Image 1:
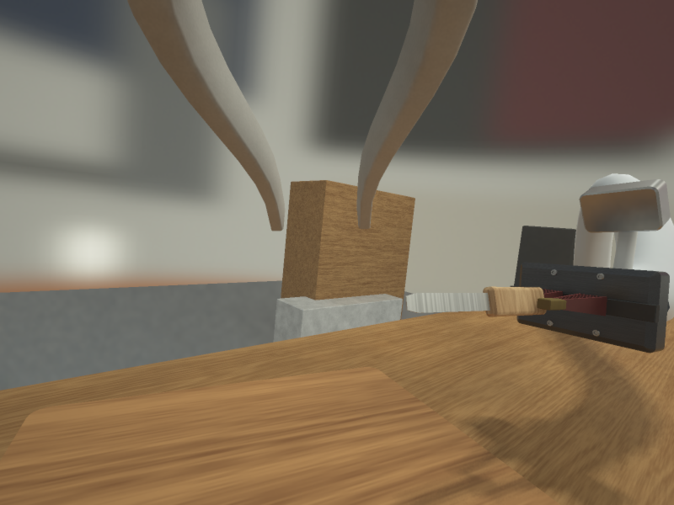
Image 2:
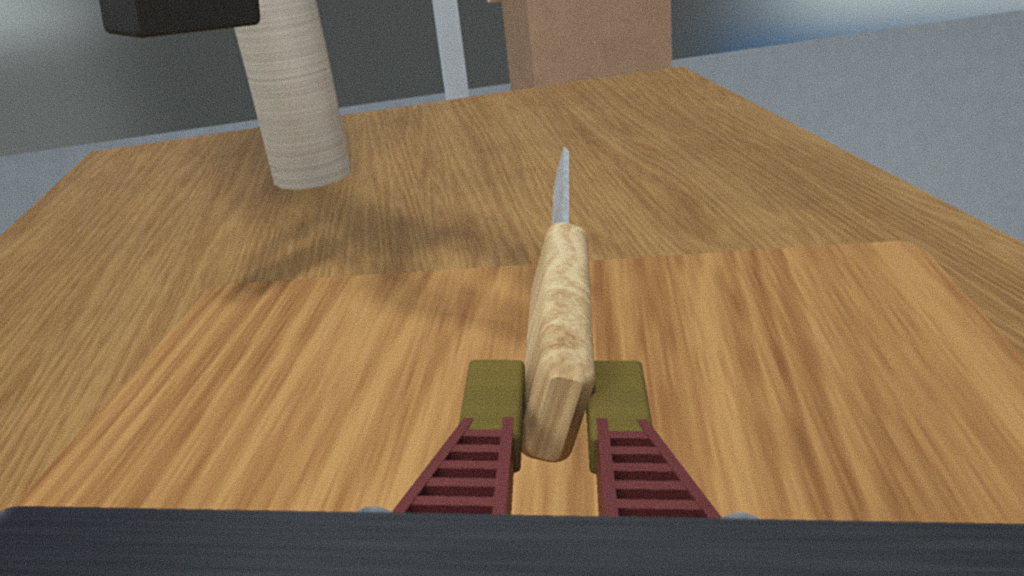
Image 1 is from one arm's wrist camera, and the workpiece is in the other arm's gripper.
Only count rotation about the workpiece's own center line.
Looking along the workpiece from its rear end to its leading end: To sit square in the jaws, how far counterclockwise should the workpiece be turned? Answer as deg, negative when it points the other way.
14
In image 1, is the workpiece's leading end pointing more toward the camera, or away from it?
Toward
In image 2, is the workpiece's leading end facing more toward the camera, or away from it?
Away
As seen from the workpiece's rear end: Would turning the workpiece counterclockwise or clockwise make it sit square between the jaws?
Counterclockwise
